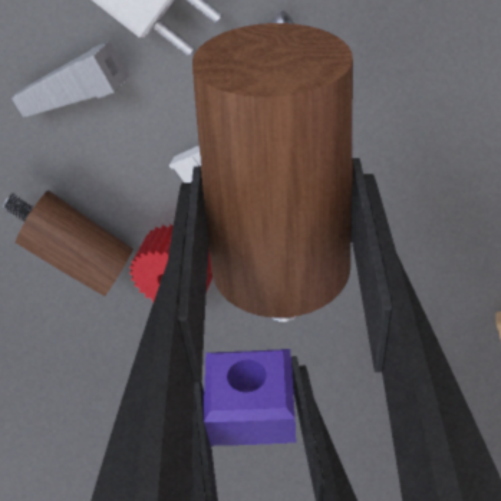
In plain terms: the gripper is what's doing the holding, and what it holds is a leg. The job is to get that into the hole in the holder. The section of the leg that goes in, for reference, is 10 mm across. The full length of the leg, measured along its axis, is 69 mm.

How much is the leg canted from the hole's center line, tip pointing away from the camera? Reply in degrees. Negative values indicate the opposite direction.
-1
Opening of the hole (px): (246, 375)
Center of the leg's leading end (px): (283, 307)
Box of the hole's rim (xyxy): [227, 359, 266, 392]
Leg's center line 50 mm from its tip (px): (275, 141)
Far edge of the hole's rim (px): (245, 359)
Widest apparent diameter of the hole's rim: 40 px
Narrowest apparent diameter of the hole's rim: 32 px
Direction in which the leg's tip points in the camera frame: [0.01, 0.78, 0.63]
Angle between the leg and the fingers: 90 degrees
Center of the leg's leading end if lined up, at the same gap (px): (237, 310)
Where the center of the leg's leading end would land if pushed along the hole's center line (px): (286, 372)
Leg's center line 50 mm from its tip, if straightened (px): (275, 142)
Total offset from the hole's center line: 11 mm
